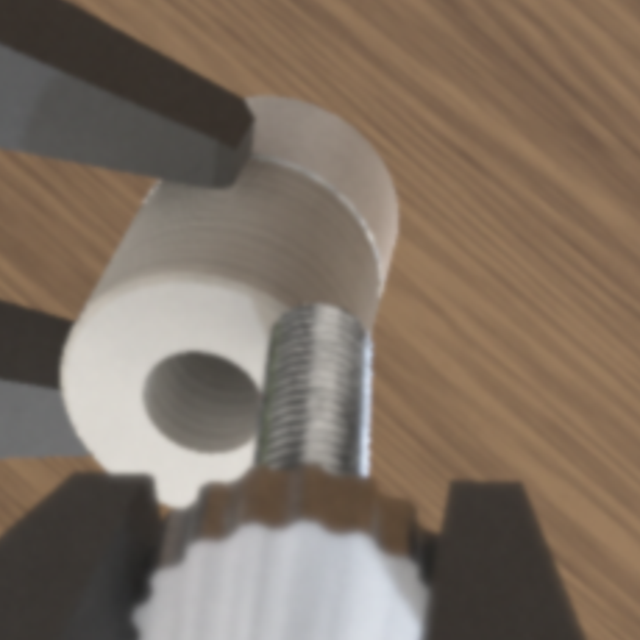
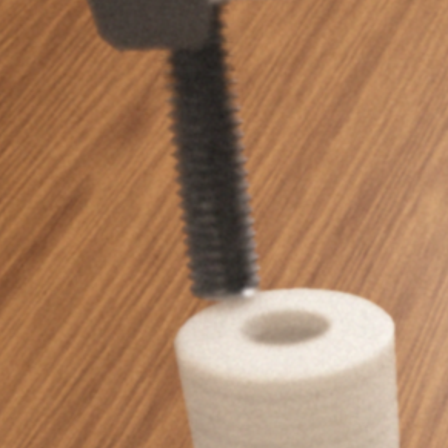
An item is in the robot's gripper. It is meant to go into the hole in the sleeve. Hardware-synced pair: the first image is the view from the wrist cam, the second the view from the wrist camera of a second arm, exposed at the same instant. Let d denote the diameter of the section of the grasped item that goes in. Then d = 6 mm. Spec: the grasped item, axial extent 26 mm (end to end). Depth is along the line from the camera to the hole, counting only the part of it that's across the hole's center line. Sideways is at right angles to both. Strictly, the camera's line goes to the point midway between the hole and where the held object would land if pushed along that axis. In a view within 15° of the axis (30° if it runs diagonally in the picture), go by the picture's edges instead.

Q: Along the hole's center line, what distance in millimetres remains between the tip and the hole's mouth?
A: 0.5 mm
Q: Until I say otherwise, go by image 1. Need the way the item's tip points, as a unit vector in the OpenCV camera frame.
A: [-0.10, -0.61, 0.79]
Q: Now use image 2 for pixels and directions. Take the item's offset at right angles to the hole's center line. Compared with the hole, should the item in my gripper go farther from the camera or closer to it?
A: It should go closer to the camera.
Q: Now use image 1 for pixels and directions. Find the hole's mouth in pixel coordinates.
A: (203, 403)
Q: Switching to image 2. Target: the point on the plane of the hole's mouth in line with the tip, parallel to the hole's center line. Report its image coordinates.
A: (227, 297)
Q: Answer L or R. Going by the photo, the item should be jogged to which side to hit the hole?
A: R
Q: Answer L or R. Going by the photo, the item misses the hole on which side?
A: L
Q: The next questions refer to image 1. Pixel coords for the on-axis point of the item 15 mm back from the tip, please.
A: (307, 498)
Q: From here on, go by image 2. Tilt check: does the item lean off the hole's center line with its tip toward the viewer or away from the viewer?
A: Toward
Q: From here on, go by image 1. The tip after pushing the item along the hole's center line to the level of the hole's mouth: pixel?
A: (321, 340)
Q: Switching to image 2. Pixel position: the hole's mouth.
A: (285, 327)
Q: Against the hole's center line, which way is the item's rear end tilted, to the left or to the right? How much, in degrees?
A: 1° right
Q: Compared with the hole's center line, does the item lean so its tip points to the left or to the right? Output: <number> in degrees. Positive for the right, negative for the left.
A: -1
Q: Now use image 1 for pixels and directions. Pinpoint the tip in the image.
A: (319, 344)
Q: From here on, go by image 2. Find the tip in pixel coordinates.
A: (226, 292)
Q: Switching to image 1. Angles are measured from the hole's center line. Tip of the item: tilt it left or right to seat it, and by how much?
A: Right by 6°
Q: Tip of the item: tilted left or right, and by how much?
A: Left by 6°
